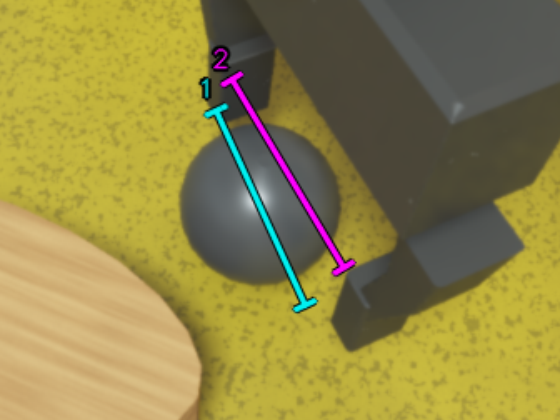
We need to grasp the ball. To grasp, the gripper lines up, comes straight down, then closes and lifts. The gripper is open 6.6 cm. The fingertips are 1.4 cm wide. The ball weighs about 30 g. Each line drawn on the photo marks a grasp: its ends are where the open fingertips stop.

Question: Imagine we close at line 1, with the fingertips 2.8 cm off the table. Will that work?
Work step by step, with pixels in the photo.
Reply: Open fingertips: (216, 110) and (305, 305)
Way in: clear.
The fingers overlap it by 1.8 cm from their tips.
Width at the pads: 4.4 cm
Once gripped, the pads press on it about 10° from head-on.
Weight: about 30 g
Center of mass: (259, 204), 0.2 cm horizontally from the middle of where it's gripped
The pads can hold that.
Answer: Yes
